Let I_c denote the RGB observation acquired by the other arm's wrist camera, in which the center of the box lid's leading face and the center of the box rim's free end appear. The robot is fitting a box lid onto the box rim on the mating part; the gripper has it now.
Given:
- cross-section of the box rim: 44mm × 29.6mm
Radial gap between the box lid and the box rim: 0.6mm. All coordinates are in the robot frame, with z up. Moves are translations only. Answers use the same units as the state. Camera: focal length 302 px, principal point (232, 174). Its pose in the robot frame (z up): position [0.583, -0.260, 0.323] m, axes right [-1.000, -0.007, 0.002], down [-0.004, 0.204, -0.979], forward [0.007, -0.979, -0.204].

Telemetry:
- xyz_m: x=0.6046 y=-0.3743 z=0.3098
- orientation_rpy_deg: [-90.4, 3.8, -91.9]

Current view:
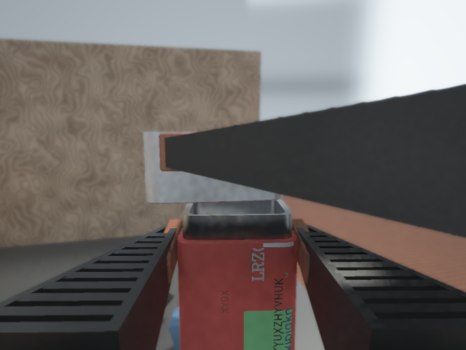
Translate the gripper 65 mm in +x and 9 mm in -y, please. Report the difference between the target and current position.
x=0.0650 y=-0.0090 z=0.0000
